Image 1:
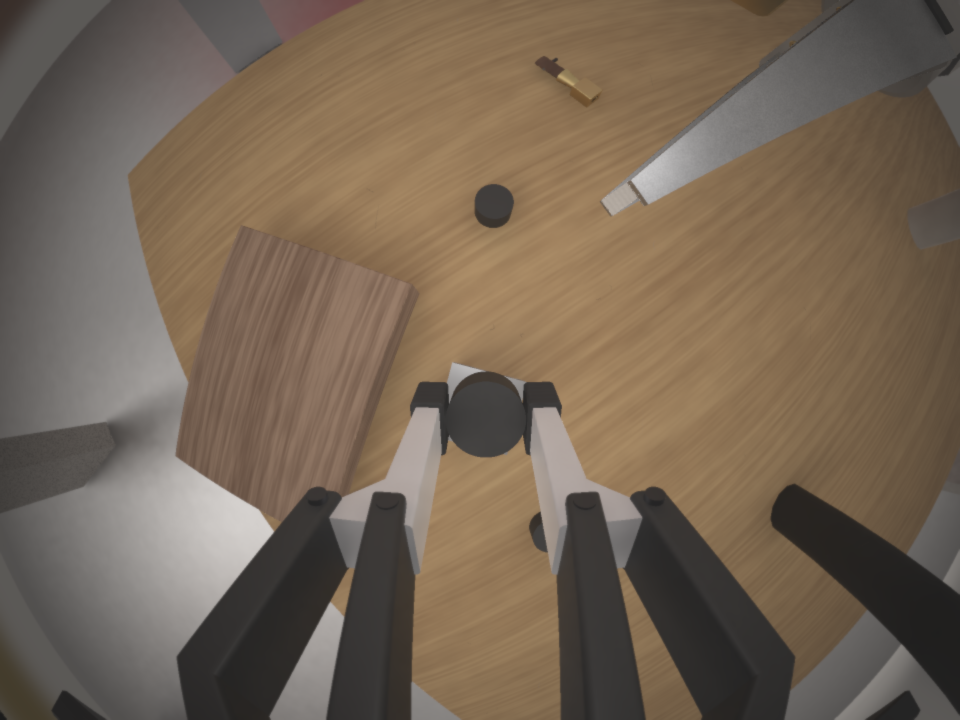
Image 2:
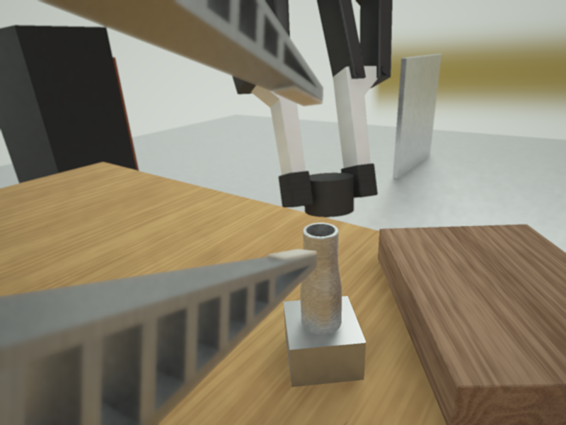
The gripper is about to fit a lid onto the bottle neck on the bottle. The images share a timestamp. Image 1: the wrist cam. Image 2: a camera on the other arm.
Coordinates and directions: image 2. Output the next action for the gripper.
Swing the lid's rear end 9° towards the camera, pivoting on its leading end. Move the lid 4.6 mm left and 11.1 mm away from the camera. Then slide it straight on.
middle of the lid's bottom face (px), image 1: (485, 405)
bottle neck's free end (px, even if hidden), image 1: (482, 430)
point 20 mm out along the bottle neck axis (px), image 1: (484, 440)
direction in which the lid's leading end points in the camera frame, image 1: [0.00, -0.13, 0.99]
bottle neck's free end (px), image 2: (320, 230)
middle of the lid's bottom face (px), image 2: (329, 210)
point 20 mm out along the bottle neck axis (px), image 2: (320, 196)
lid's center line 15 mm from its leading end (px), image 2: (328, 181)
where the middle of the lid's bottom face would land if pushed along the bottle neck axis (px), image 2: (329, 239)
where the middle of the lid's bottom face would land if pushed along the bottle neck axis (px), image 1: (484, 400)
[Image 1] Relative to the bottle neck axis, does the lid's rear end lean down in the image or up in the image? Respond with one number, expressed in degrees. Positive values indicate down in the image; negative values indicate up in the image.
9
